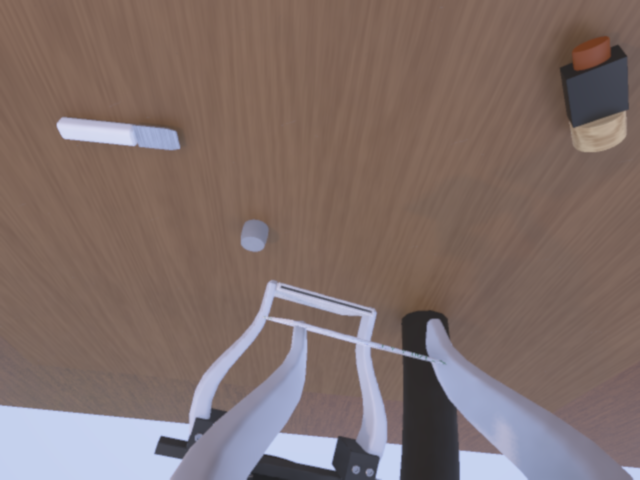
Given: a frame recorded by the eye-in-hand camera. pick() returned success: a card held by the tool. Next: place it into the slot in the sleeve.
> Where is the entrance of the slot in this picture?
[327, 299]

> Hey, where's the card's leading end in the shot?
[314, 330]

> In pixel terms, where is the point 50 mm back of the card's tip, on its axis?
[343, 337]

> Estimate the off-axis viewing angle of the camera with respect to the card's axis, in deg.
13°

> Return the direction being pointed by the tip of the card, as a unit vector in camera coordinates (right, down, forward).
[-0.24, 0.16, 0.96]

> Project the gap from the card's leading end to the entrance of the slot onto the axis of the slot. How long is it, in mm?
Unclear from nearly end-on: probably 4 to 29 mm. A side view would settle it.

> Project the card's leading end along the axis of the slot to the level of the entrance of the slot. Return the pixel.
[305, 329]

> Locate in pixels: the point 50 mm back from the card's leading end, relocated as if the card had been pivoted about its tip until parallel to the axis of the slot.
[343, 337]

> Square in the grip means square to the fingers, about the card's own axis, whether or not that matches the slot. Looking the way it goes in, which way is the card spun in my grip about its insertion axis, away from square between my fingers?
Clockwise

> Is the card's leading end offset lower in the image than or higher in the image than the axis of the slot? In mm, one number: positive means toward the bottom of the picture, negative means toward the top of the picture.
16

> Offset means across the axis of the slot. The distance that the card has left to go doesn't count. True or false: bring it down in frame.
False
